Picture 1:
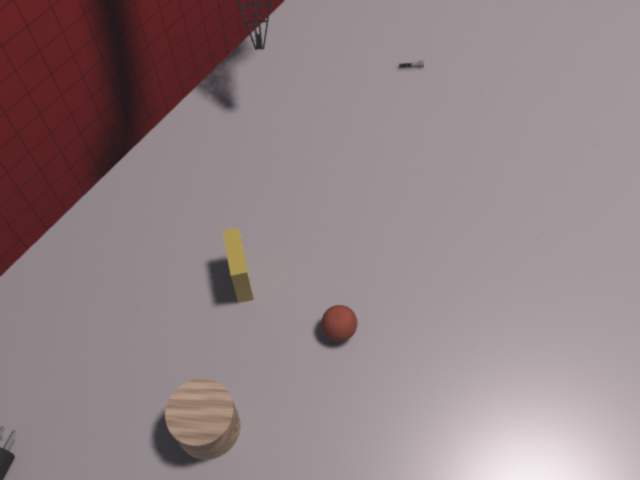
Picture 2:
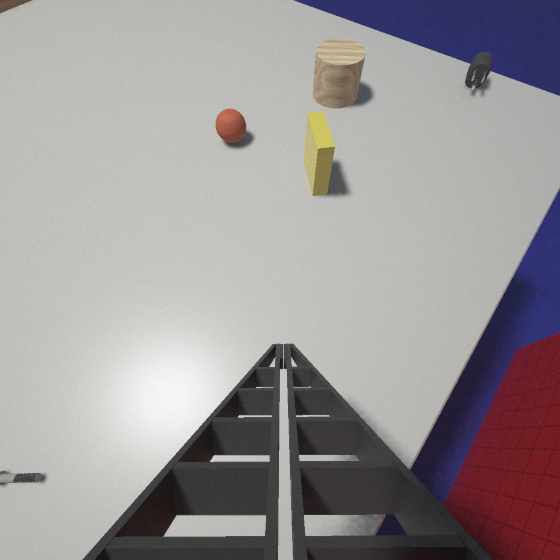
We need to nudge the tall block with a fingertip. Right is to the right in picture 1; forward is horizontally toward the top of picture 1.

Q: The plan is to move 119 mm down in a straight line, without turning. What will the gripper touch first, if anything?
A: The table
